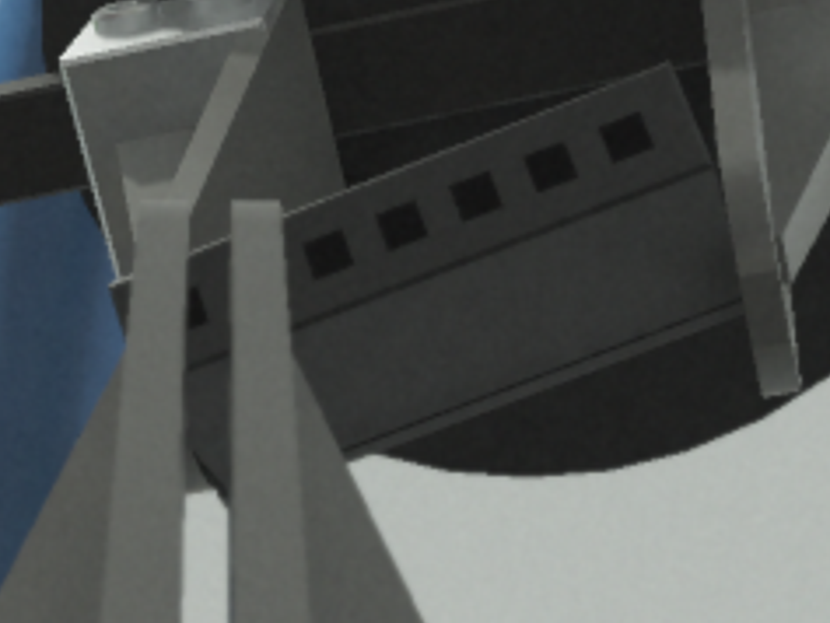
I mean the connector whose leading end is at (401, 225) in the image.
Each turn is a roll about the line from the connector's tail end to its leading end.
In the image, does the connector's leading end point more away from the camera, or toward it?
toward
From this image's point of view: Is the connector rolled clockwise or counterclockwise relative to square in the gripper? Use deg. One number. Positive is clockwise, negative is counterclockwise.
-12
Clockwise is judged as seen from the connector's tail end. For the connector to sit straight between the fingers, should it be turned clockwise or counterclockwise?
counterclockwise
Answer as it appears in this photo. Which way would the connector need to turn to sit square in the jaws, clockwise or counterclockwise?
clockwise
